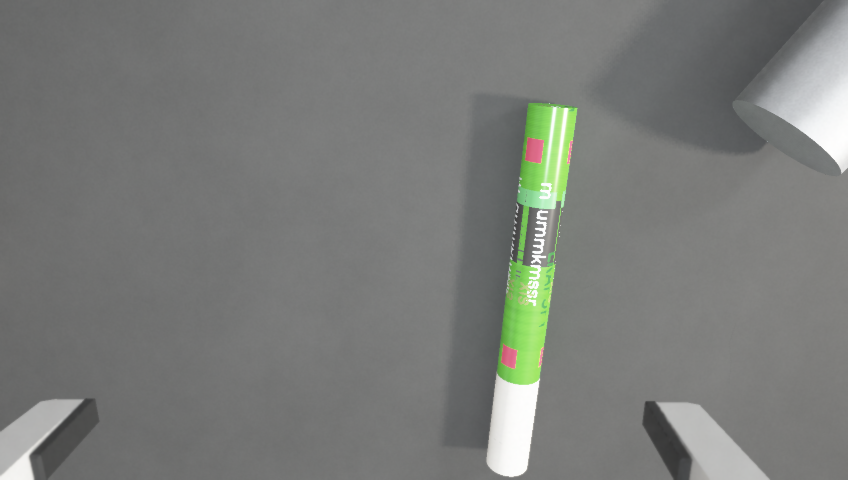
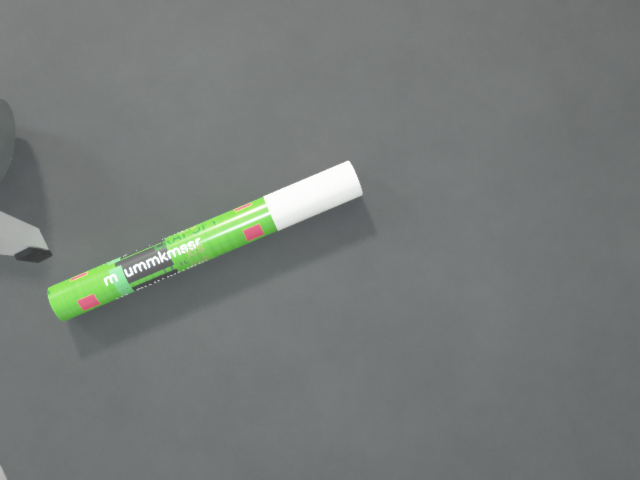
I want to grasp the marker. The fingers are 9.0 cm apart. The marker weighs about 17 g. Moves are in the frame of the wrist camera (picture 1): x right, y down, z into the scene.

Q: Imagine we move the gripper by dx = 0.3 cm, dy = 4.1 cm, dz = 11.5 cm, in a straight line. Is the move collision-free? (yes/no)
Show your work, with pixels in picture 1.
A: Path of the gripper's tip: [369, 410] to [406, 434]
Height above the table: 12.5 cm to 2.8 cm
Nothing is in the way.
Answer: yes

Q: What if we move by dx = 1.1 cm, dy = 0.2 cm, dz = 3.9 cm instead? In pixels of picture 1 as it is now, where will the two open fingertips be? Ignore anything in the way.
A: [237, 369] and [628, 371]

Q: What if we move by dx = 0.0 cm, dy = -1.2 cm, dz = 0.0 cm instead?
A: [98, 336] and [642, 338]

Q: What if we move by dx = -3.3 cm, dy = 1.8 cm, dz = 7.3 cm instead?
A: [122, 399] and [435, 400]

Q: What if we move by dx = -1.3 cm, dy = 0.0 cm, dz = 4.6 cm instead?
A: [150, 355] and [521, 357]
